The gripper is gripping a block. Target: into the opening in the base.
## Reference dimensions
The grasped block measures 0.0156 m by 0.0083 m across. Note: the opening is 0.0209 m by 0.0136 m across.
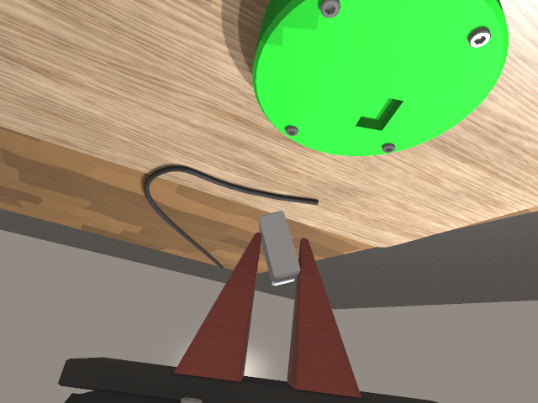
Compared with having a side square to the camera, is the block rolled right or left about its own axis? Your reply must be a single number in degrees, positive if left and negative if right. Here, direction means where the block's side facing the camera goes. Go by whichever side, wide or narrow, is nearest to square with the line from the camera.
-7
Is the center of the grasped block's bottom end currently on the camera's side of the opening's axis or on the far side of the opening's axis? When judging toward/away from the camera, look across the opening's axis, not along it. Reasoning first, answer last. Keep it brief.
Leading end at (269, 220), opening at (378, 114)
Gap along the axis ≈ 63.0 mm
Pushed straight in, it lands at (286, 87)
Its miss has a component of 29.5 px towards the camera
Scale that way ≈ 1.63 px/mm
Offset = 29.5 / 1.63 = 18.1 mm
Answer: Camera's side
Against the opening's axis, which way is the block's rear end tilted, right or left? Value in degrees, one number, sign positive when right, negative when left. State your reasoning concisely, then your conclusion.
Leading end at (269, 220)
20 mm back along its center line: (285, 277)
If it were straight, that would be at (262, 277)
The difference has a component of 21.0 px right
At about 3.07 px/mm, that's 21.0 / 3.07 = 6.8 mm
Its rear end leans asin(6.8 / 20) = 20° that way, so its leading end points left
Answer: 20
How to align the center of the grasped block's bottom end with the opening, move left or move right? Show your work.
Leading end at (269, 220), opening at (378, 114)
Gap along the axis ≈ 63.0 mm
Pushed straight in, it lands at (286, 87)
Its miss has a component of 92.4 px left
Scale that way ≈ 2.28 px/mm
Offset = 92.4 / 2.28 = 40.5 mm
Answer: Right
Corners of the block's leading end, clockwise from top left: (260, 215), (280, 210), (278, 224), (260, 229)
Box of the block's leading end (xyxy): [260, 210, 280, 229]
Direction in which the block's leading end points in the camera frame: [-0.24, -0.89, 0.38]
